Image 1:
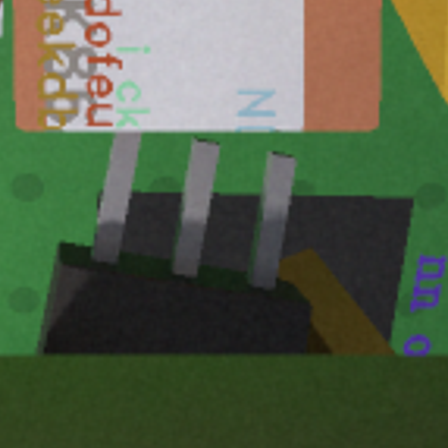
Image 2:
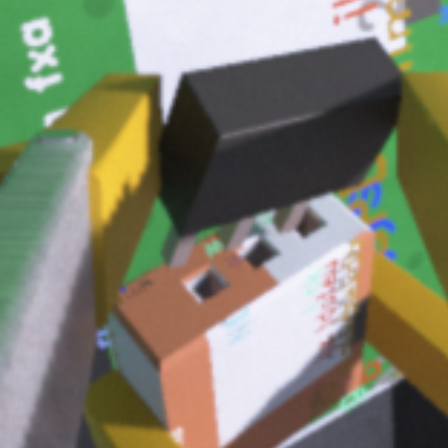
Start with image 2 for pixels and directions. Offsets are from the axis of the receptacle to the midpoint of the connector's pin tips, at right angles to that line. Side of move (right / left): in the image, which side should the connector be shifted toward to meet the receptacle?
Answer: Right
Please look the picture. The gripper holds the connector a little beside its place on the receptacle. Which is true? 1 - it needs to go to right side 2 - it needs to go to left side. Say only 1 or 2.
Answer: 1
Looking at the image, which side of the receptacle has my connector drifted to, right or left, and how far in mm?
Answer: Left, 5.0 mm
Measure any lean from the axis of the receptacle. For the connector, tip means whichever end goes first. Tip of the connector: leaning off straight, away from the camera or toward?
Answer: Away
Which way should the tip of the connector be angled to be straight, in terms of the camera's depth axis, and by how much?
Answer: Toward the camera, 6°
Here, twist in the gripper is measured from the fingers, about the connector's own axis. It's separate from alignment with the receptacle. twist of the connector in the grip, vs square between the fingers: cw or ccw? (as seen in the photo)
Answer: ccw
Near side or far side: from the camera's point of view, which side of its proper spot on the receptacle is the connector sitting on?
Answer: Near side
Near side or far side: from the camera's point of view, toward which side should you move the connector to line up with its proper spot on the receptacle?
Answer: Far side
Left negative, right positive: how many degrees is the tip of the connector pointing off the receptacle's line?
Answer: -17°
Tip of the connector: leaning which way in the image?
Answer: Left
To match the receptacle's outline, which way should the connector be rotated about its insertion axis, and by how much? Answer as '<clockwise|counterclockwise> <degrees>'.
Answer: counterclockwise 8
